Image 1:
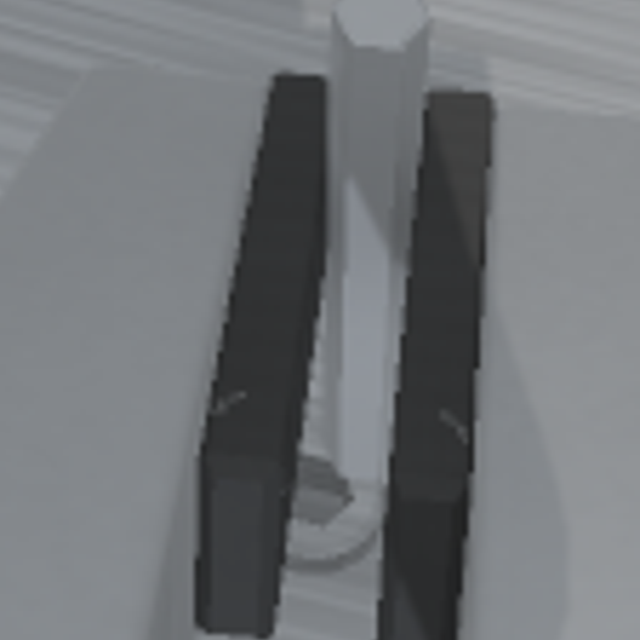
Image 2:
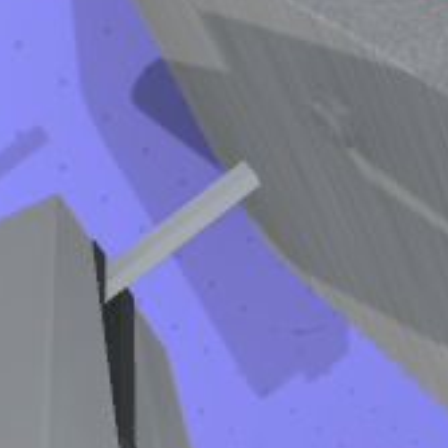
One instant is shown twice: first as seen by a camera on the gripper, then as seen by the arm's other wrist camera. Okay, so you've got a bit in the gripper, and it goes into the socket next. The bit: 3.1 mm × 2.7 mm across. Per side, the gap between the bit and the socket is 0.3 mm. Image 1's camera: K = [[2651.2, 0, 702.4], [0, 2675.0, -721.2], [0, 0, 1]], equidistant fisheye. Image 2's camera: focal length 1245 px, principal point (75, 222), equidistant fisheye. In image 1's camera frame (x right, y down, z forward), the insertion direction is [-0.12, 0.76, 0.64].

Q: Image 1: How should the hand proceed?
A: Twist the bit 9.2° clockwise, as seen from its tail end. Shift the bit 2.0 mm left and 2.0 mm away from the camera. Then push it straight in.
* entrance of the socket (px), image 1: (313, 489)
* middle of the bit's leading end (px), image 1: (360, 450)
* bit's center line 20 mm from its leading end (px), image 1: (371, 213)
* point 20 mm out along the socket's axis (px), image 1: (314, 279)
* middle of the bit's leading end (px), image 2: (251, 172)
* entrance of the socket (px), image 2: (323, 127)
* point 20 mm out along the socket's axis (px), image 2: (159, 253)
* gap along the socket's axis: 8.9 mm
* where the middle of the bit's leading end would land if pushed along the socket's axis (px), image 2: (324, 116)
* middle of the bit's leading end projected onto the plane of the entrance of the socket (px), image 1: (357, 533)
